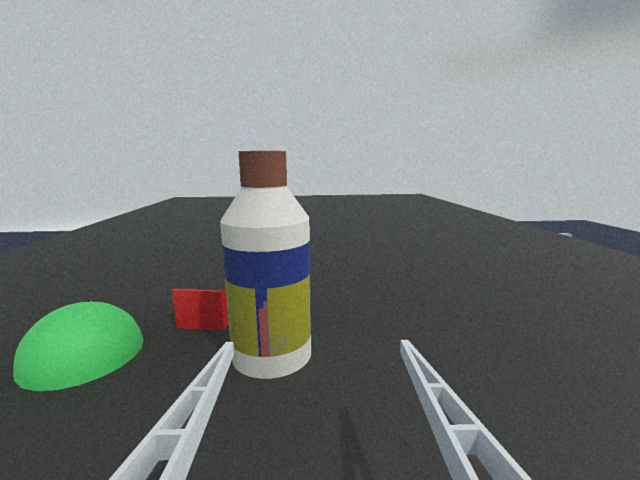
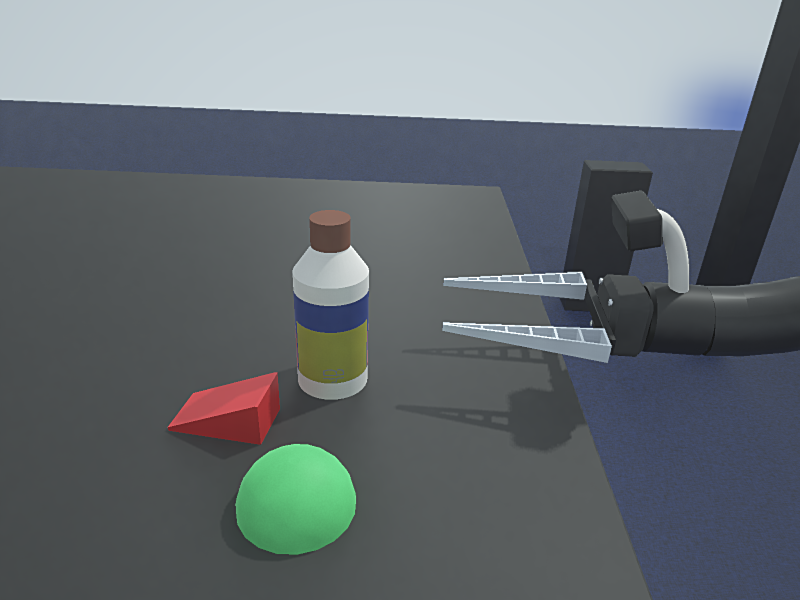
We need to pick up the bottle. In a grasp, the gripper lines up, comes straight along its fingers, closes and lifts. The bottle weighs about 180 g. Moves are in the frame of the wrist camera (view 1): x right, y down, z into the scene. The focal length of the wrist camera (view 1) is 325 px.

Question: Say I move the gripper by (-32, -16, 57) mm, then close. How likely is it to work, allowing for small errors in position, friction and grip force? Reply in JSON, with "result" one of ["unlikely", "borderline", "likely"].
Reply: {"result": "unlikely"}
